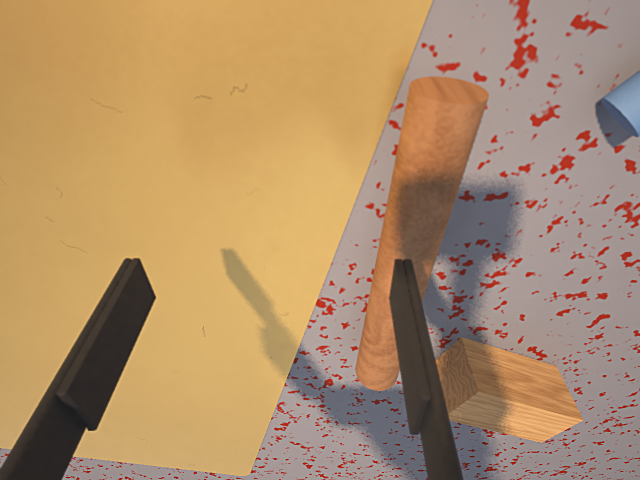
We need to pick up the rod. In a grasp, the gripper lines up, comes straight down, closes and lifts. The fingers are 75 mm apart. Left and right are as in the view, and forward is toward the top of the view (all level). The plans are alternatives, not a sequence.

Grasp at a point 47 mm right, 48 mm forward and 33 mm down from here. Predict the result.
It's held firmly, and lifts cleanly.

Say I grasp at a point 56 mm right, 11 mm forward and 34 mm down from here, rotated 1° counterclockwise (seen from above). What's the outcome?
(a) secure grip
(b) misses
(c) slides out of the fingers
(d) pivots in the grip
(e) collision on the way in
a

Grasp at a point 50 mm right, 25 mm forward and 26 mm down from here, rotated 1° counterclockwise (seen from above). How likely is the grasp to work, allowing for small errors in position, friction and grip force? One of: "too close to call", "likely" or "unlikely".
too close to call
